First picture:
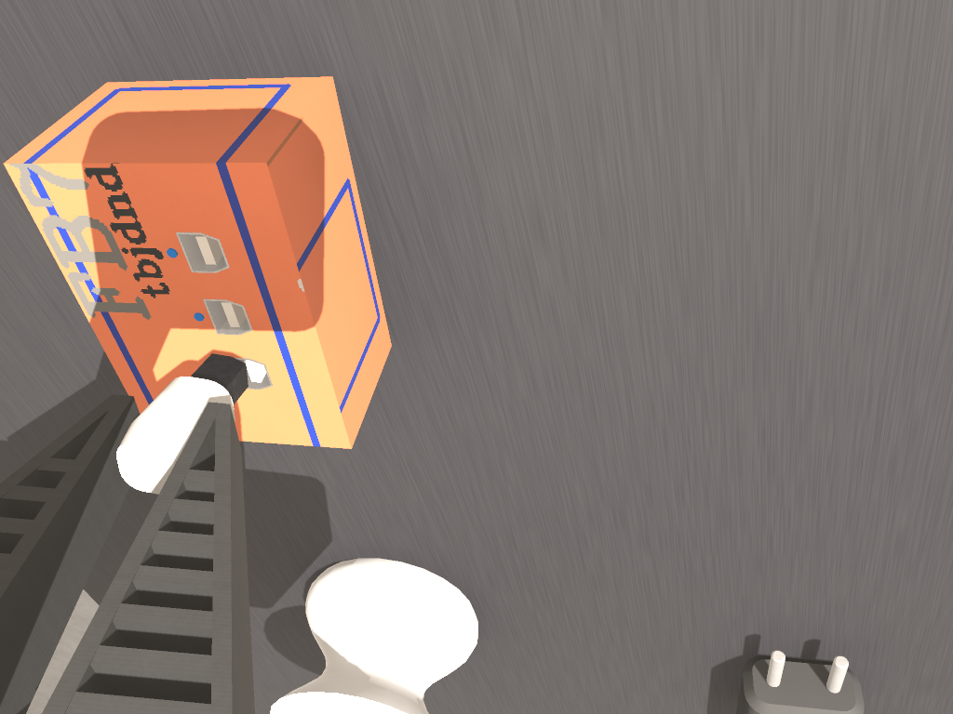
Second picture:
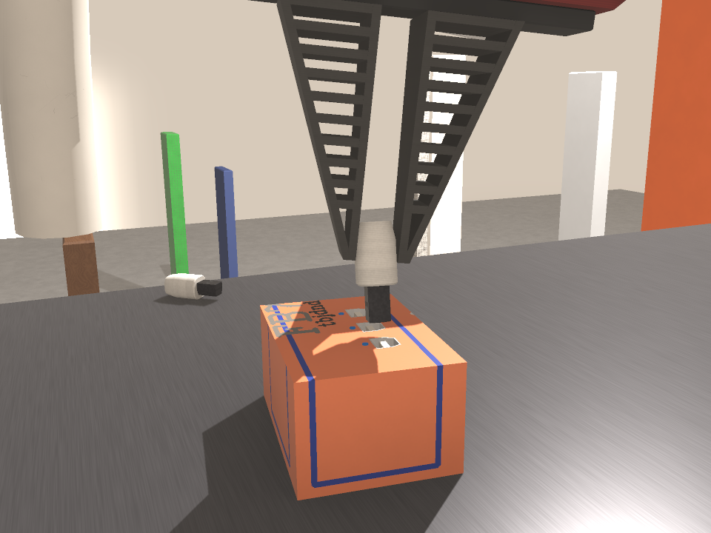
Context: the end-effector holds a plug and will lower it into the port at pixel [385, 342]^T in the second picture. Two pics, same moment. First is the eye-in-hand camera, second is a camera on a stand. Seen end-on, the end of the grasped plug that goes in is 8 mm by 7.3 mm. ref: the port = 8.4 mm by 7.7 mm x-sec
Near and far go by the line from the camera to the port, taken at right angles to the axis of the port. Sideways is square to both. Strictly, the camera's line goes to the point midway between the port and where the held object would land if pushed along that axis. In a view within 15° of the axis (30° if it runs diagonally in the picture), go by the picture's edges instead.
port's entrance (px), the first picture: (251,374)
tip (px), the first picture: (231,371)
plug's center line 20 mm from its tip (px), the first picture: (183,428)
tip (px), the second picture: (378,320)
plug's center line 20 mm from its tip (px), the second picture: (375,259)
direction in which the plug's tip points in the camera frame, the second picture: [0.05, 1.00, 0.05]
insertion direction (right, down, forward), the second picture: [0.01, 0.97, 0.23]
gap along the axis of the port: 5 mm
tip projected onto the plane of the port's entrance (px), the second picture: (378,336)
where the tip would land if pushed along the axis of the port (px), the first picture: (241,354)

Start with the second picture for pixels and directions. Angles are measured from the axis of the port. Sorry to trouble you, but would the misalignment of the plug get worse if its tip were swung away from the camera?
No

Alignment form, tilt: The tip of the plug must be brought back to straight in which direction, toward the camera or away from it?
The tip must be brought back 11° away from the camera.

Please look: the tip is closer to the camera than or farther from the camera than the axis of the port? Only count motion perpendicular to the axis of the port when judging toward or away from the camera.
farther

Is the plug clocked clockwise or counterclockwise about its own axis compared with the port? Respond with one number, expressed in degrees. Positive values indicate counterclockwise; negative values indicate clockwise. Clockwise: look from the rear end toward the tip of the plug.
-8

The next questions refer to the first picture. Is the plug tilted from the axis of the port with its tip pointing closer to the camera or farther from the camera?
farther
